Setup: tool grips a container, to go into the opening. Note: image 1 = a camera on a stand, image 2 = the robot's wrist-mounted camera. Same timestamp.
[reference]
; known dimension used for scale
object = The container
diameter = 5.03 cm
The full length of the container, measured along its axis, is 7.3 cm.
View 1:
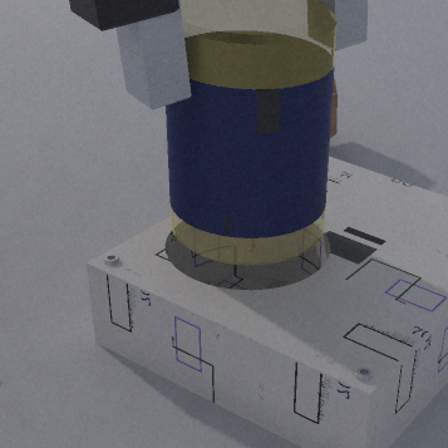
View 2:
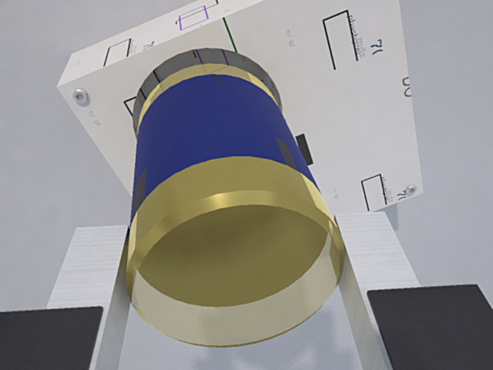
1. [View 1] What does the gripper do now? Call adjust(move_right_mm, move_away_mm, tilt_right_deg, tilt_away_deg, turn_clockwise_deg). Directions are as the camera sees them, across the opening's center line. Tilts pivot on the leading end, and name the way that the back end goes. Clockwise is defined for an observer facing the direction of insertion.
adjust(0.1, -0.1, 0, 0, 0)
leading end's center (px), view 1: [248, 228]
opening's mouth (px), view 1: [248, 244]
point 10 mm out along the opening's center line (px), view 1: [248, 218]
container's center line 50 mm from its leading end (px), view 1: [249, 83]
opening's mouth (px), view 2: [209, 121]
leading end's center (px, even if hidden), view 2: [210, 130]
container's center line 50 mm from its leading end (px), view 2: [228, 220]
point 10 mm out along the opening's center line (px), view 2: [211, 135]
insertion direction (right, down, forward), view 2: [-0.15, -0.58, 0.80]
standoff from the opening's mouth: 6.3 mm
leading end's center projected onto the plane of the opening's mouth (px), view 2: [209, 121]
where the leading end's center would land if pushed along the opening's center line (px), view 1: [248, 244]

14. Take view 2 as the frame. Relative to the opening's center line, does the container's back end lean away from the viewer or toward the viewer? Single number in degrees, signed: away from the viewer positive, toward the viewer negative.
-0.1
